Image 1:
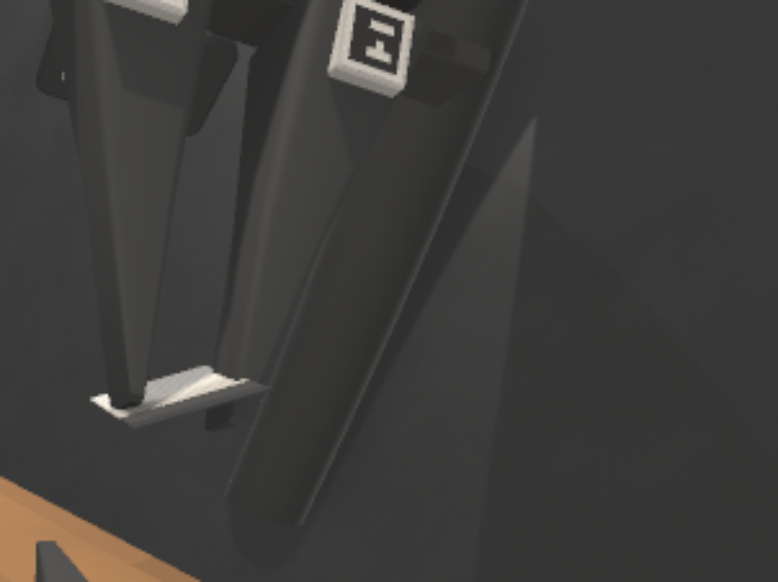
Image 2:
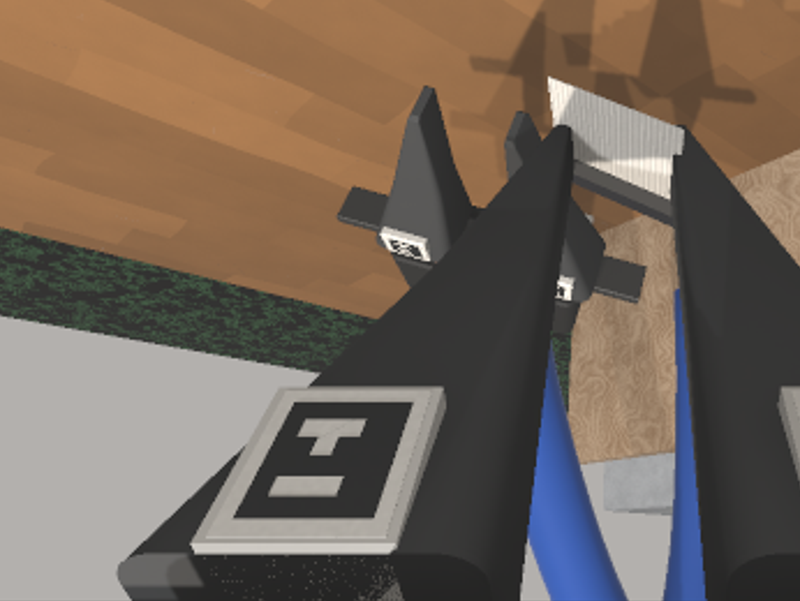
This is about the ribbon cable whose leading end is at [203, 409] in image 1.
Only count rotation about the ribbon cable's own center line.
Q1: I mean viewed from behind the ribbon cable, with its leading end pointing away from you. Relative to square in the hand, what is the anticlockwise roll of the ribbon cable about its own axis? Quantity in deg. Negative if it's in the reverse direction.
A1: -28

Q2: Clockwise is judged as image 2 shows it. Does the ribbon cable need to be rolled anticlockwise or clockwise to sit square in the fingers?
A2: anticlockwise

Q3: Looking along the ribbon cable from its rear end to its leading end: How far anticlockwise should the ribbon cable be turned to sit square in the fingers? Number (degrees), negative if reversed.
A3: 28

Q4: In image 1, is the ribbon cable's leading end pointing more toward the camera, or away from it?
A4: toward
